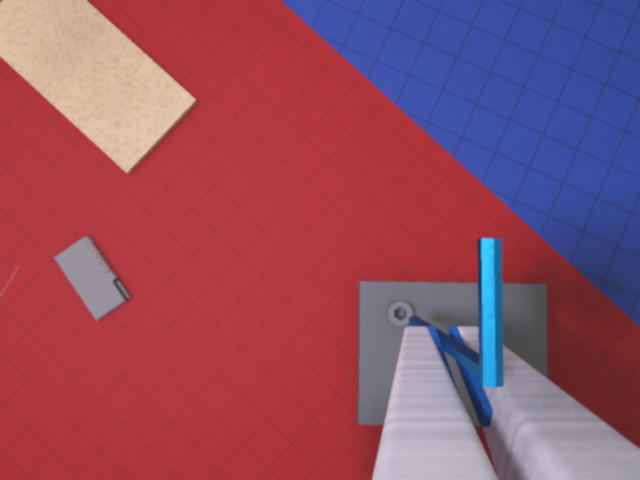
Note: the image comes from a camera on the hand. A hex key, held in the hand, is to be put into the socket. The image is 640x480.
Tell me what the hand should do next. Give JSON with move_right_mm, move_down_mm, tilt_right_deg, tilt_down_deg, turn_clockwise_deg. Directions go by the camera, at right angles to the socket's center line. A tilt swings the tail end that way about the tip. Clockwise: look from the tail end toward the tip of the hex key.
{"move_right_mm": 0.0, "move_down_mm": 0.0, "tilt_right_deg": 0, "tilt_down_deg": -2, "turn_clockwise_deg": 1}
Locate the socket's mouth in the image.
(400, 313)
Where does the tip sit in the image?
(414, 321)
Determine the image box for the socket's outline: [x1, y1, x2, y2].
[395, 307, 406, 319]
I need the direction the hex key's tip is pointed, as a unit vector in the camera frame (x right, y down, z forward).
[0.00, 0.03, 1.00]
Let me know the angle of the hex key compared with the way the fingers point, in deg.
28
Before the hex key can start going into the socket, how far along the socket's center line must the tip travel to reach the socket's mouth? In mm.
Can't tell exactly from nearly end-on: probably 17 to 37 mm. A look from the side would settle it.
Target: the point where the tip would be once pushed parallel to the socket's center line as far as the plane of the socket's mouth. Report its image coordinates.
(400, 313)
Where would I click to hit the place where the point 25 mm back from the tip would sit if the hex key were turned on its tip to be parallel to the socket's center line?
(431, 330)
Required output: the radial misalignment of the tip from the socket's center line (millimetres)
0
